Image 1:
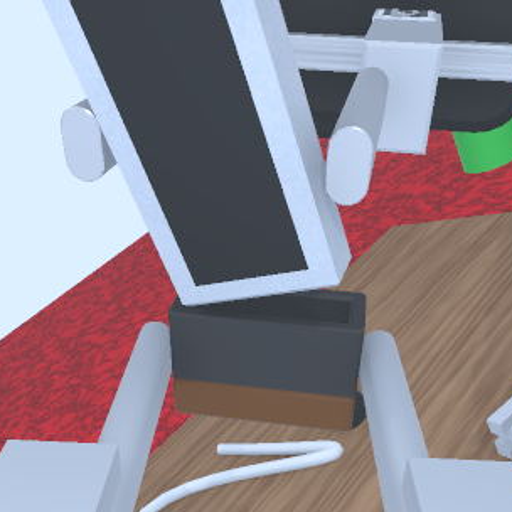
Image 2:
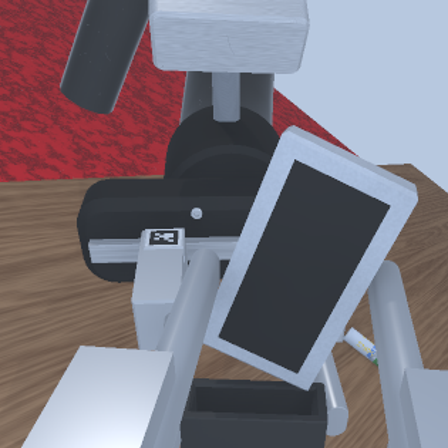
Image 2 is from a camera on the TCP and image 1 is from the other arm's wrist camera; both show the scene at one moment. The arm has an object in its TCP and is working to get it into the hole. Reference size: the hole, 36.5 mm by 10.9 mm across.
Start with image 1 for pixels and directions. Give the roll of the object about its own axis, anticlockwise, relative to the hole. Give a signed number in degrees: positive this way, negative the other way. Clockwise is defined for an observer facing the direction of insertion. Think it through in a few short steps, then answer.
Across its tip, its midline runs from [198, 296] to [341, 275]
Matched to the hole, that would run from [193, 303] to [344, 267]
So it's rolled about 11° clockwise
So: -11
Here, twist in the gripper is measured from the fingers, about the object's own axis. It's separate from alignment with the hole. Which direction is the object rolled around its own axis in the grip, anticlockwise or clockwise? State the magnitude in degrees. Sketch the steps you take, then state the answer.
Across its tip, its midline runs from [198, 296] to [341, 275]
Square in the fingers, that would run from [194, 301] to [343, 270]
So it's rolled about 8° clockwise
So: Clockwise, 8°
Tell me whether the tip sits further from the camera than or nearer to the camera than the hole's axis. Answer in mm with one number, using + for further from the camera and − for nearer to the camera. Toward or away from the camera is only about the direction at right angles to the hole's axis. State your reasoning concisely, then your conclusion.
Image 1: tip at [265, 286], hole at [269, 302]
Image 2: tip at [255, 359], hole at [254, 398]
Let g be the gap along the axis, d the offset away from image 1's camera, and s the offset to the right in image 1
s ≈ -0.9 mm
In image 1 it looks 3.2 mm out along the axis: 0.88 g + 0.48 d = 3.2
In image 2 it looks 11.9 mm out along the axis: 0.74 g - 0.67 d - 0.07 s = 11.9
Solving: g = 8.3 mm, d = -8.5 mm
So: -8.5
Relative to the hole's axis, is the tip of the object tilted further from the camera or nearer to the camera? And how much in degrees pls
Nearer, 1°
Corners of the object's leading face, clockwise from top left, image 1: [205, 286], [346, 265], [336, 286], [191, 305]
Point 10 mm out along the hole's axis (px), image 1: [271, 261]
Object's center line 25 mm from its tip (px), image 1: [223, 172]
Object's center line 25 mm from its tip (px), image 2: [287, 293]
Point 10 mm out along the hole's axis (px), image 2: [254, 373]
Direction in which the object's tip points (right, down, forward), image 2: [-0.39, 0.77, 0.51]
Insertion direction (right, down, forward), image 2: [-0.04, 0.81, 0.58]
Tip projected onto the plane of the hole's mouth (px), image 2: [254, 380]
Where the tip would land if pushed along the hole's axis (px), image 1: [264, 321]
